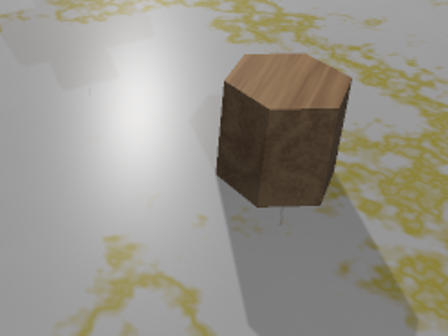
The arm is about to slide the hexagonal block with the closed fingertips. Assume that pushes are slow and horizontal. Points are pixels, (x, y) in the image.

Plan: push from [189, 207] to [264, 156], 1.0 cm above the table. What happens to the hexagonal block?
It slides along with almost no turn.
